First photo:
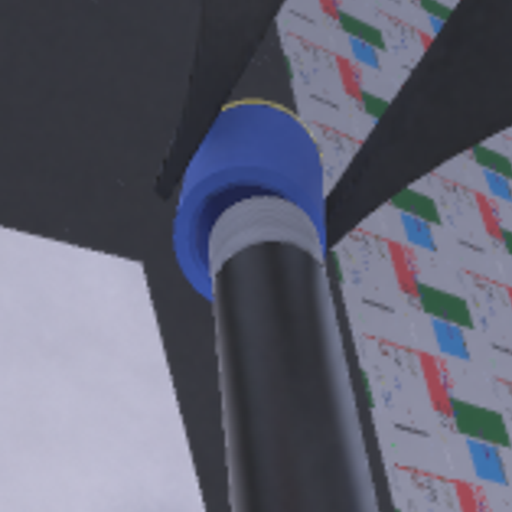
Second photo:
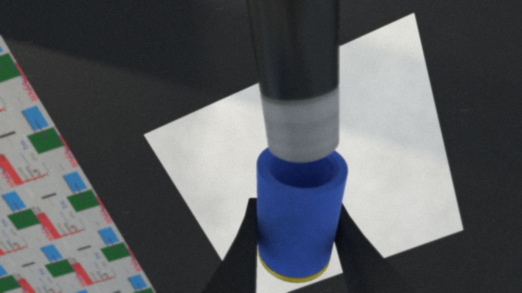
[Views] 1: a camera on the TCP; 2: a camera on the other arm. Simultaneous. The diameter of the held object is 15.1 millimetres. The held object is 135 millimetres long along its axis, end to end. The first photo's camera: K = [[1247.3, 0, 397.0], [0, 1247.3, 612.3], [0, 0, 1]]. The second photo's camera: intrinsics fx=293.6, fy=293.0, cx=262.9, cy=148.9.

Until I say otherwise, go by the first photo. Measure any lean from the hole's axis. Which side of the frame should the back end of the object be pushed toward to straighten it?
Left
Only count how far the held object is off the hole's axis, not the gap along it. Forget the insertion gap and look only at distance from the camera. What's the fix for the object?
Move it away from the camera.
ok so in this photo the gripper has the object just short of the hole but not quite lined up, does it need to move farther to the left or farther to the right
farther to the left
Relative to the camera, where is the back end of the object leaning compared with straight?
Away from the camera
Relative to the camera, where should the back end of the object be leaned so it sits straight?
Toward the camera
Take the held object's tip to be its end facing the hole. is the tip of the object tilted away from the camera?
no
